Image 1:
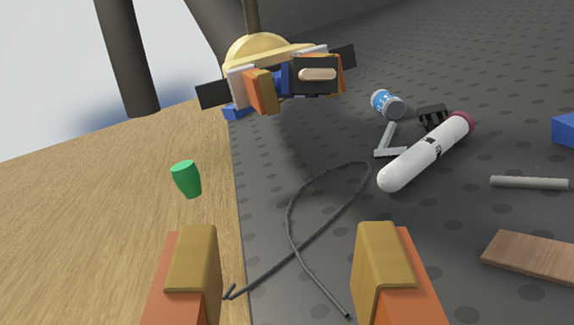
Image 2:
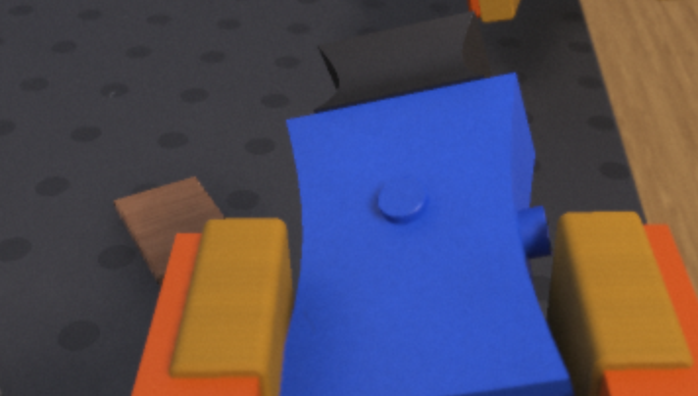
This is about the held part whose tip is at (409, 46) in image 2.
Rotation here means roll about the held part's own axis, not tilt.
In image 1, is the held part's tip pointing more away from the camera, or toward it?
Toward
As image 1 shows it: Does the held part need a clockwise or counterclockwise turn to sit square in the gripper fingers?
Counterclockwise
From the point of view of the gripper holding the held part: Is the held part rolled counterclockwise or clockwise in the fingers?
Counterclockwise
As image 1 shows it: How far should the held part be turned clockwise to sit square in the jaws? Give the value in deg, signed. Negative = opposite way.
-14.6
